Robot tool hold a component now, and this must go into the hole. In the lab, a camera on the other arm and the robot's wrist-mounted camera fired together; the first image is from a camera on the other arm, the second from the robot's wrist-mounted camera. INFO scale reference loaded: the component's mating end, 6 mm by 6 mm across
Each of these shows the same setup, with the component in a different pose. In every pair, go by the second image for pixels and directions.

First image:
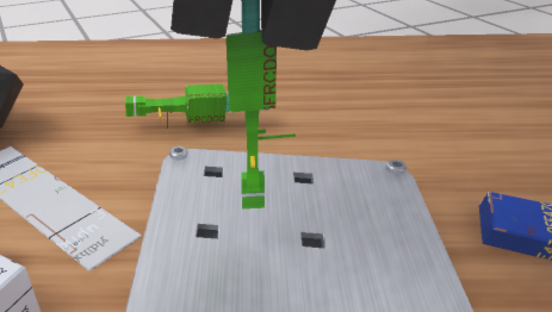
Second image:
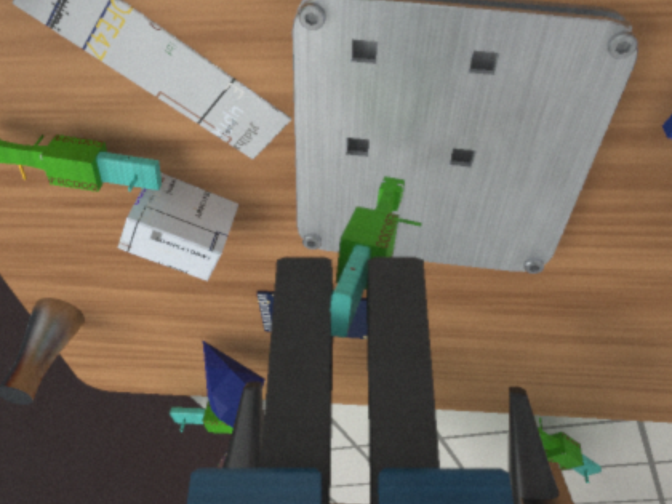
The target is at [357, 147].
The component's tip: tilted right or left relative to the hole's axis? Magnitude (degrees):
9° right
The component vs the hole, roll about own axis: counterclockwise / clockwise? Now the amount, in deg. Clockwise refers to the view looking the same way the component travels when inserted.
0°
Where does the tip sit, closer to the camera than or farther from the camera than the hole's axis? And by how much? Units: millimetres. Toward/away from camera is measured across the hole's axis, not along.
2.3 mm farther
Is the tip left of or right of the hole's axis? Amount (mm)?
11.9 mm right

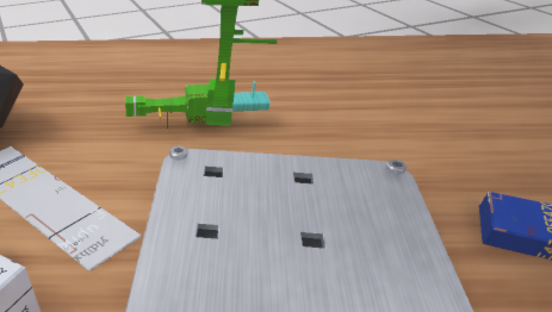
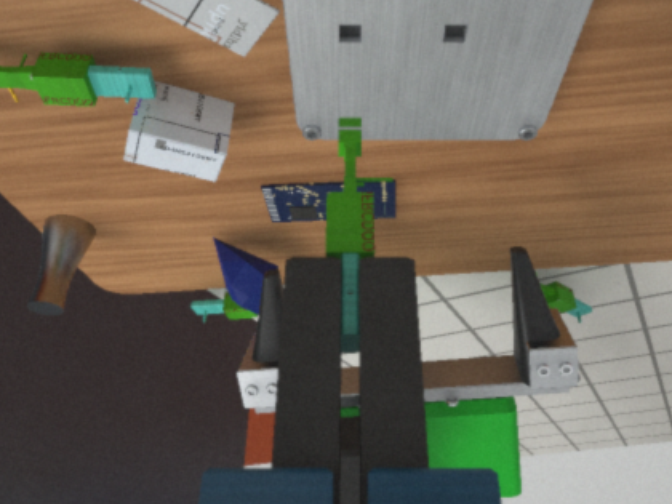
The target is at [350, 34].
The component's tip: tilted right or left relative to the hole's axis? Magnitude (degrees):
0°
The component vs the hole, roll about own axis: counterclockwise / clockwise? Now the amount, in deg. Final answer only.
0°
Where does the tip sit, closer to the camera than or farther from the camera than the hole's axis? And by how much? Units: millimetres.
0.0 mm
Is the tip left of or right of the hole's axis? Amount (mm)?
0.0 mm

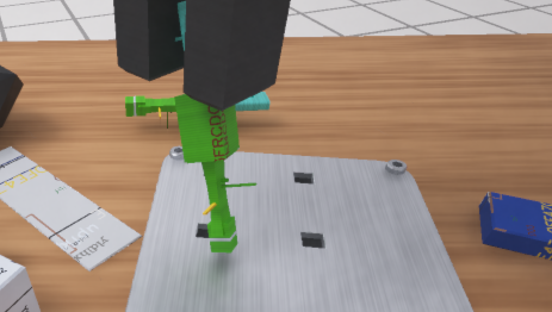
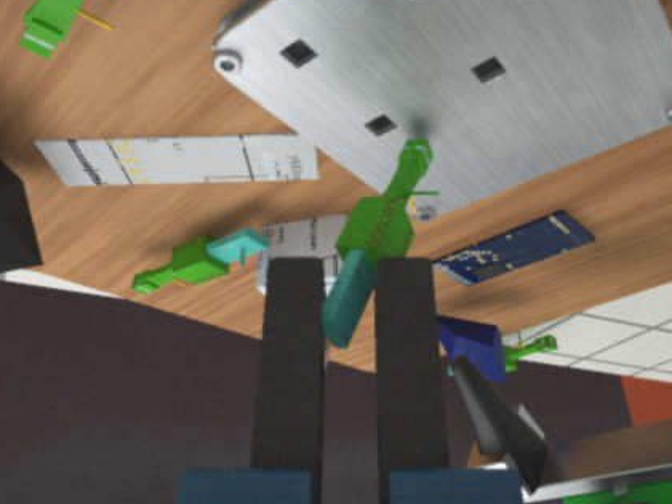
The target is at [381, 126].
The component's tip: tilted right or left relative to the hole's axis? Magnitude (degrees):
22° right
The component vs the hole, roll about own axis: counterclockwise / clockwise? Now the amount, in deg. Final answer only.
15° clockwise
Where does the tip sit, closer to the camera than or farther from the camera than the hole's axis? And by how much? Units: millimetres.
6.4 mm farther
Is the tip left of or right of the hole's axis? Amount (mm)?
10.1 mm right

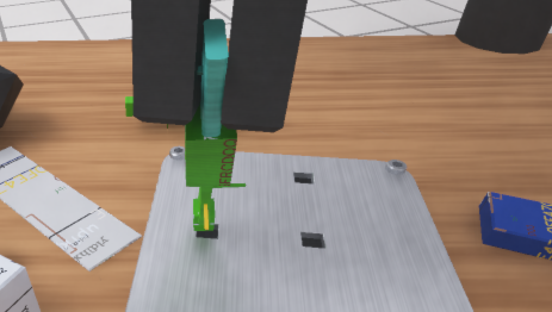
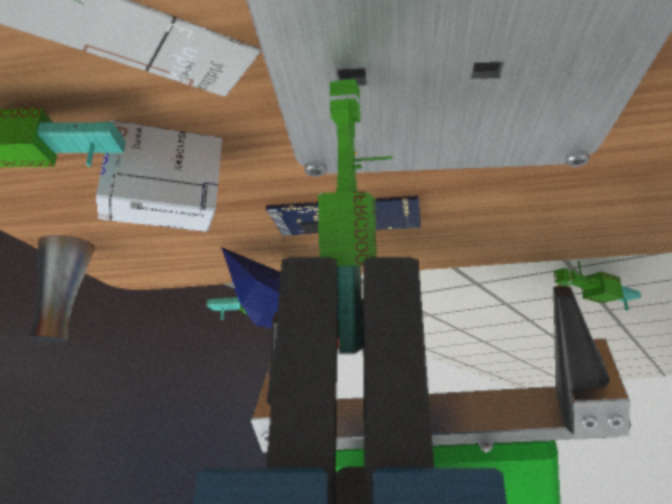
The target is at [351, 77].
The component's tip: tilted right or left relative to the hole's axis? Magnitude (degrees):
1° left
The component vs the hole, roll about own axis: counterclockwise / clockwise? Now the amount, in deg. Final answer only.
8° counterclockwise
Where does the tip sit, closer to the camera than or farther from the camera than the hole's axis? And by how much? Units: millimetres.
0.7 mm closer
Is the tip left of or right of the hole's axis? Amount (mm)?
1.7 mm left

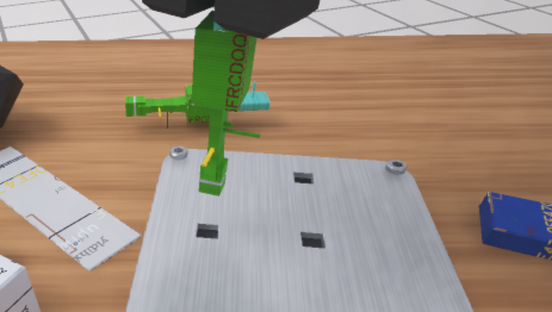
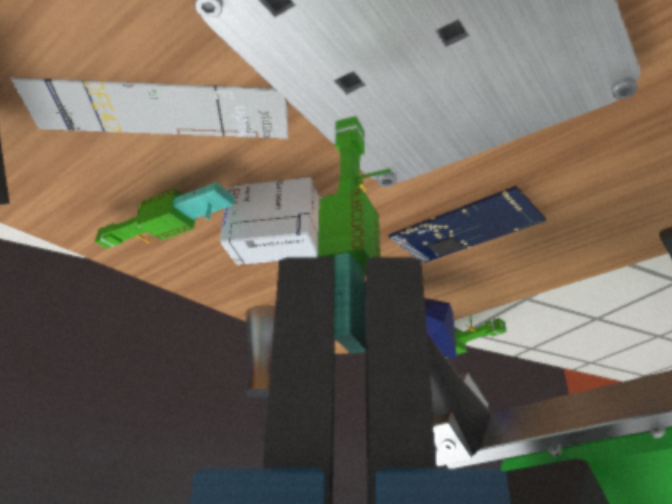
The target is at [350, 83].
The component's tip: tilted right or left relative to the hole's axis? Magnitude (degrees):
0°
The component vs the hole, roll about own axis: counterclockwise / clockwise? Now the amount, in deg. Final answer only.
13° clockwise
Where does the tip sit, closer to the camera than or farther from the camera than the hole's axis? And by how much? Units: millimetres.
0.1 mm closer
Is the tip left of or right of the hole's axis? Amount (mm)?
0.0 mm
